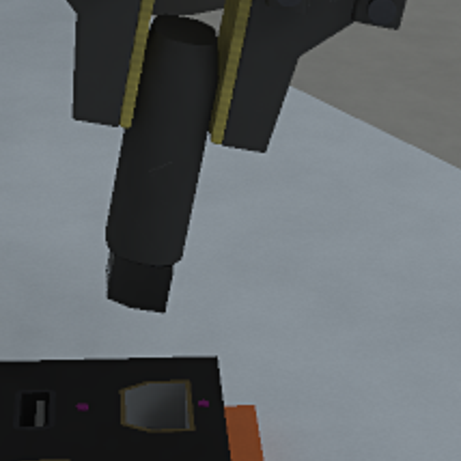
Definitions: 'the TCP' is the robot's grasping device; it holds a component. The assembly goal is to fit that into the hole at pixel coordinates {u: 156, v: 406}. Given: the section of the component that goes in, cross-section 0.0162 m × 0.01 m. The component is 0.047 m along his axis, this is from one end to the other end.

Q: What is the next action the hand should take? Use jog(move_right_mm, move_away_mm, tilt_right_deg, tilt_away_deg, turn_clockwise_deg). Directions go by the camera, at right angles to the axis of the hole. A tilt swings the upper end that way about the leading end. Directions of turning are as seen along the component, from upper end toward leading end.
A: jog(3.3, -10.2, -11, 0, 0)
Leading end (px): [134, 289]
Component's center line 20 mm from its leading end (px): [155, 183]
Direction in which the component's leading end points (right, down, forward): [-0.23, 0.87, 0.44]
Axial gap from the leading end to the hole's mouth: 17.6 mm
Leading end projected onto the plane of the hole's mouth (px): [136, 379]
